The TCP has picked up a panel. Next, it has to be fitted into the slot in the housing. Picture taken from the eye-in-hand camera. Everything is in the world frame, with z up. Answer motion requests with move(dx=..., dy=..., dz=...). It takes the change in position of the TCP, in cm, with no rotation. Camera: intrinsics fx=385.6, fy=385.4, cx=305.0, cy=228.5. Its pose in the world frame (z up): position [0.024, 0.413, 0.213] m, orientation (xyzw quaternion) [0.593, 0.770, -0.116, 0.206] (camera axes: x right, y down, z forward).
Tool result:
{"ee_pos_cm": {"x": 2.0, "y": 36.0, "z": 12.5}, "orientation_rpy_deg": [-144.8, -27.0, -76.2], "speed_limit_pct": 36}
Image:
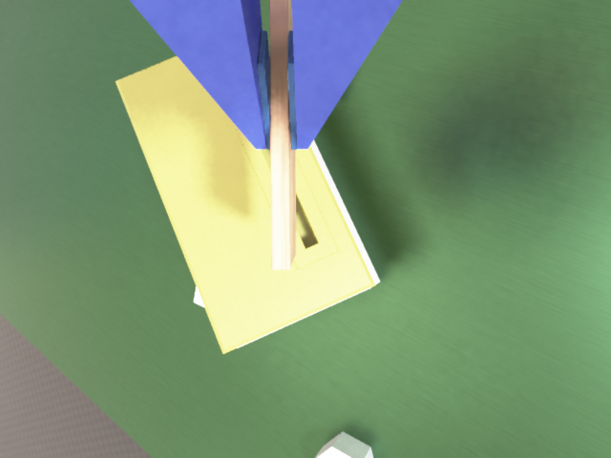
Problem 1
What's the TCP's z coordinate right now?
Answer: 12.5 cm

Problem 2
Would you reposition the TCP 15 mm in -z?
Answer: move(dx=0.0, dy=0.0, dz=-1.5)

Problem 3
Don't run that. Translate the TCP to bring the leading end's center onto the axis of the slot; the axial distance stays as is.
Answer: move(dx=-0.4, dy=-0.8, dz=0.2)
